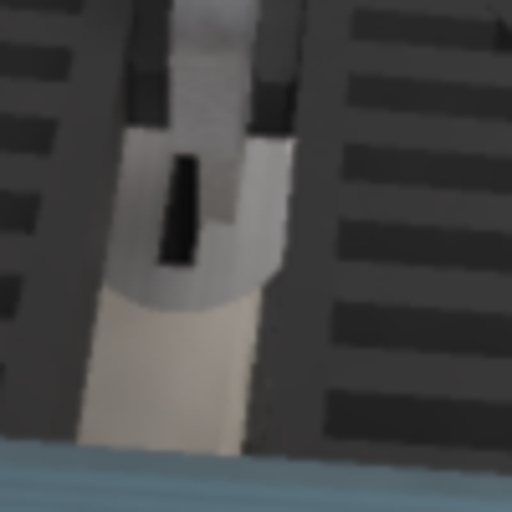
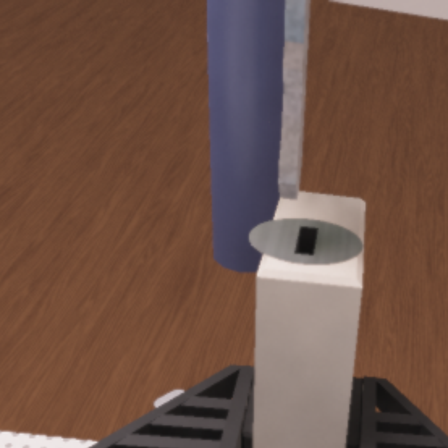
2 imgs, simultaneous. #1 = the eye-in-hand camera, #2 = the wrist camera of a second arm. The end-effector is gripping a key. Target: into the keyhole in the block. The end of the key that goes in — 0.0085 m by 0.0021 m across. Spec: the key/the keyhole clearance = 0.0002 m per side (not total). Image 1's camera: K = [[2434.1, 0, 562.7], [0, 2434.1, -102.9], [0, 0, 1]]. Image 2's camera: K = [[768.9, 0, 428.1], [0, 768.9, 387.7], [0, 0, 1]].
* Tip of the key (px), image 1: (225, 173)
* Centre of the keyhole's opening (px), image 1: (185, 200)
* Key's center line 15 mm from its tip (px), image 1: (229, 77)
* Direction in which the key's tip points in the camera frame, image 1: [-0.13, 0.45, 0.88]
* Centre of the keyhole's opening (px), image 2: (306, 240)
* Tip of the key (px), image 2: (289, 195)
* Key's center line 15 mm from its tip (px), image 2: (295, 68)
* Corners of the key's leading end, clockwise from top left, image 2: (282, 190), (298, 192), (296, 200), (279, 198)
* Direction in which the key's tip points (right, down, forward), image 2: [-0.14, 0.82, 0.55]
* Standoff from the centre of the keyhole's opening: 6 mm
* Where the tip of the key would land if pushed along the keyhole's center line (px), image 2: (287, 238)
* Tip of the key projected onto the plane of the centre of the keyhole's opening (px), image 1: (224, 205)
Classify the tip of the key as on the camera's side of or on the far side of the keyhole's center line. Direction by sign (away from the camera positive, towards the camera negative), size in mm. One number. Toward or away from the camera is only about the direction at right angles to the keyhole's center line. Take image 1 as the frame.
0
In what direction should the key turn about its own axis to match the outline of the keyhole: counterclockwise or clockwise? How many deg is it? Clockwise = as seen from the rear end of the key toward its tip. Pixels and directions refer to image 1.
0°
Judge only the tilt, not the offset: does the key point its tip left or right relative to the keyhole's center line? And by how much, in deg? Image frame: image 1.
0°
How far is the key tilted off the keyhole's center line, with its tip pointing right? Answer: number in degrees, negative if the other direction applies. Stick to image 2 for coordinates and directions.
0
